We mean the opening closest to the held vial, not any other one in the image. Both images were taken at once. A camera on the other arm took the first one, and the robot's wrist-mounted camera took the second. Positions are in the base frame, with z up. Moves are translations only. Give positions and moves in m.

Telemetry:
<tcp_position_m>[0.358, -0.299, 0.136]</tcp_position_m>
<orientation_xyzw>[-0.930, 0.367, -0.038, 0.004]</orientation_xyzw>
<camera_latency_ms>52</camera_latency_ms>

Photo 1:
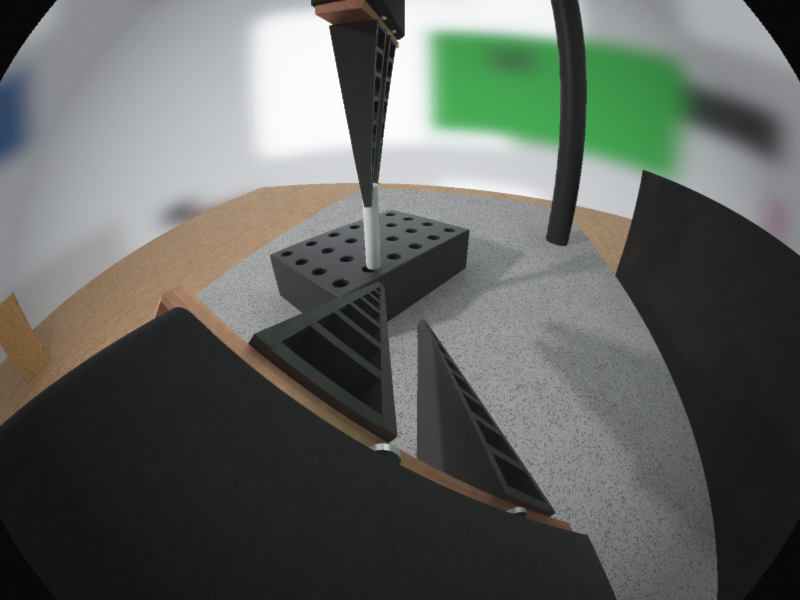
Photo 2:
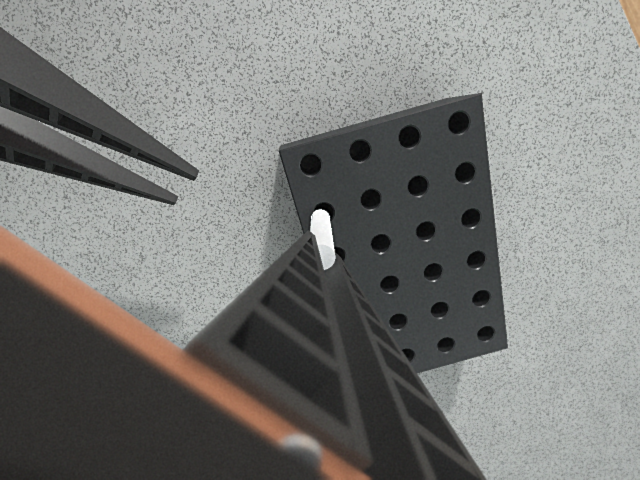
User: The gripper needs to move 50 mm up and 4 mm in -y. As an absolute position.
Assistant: [0.358, -0.303, 0.186]
